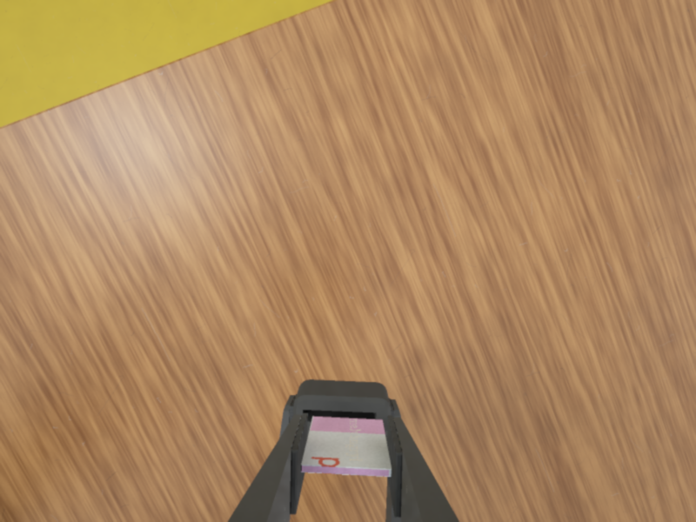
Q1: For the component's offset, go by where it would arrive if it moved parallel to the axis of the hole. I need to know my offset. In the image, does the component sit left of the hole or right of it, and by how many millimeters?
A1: Right of it, 3 mm
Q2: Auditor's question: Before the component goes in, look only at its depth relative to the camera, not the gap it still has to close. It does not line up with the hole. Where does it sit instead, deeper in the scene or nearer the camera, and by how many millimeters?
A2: Nearer the camera, 1 mm
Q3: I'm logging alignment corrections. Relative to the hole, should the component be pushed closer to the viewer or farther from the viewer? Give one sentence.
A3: It should be pushed farther from the viewer.
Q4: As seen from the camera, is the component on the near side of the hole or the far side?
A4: near
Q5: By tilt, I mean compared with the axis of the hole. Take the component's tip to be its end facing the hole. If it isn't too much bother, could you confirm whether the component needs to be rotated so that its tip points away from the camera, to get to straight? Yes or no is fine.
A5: No
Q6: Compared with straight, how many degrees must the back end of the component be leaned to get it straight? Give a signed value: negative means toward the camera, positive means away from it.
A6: +4°
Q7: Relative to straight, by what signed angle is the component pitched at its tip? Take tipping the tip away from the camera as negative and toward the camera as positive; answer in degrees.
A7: -4°
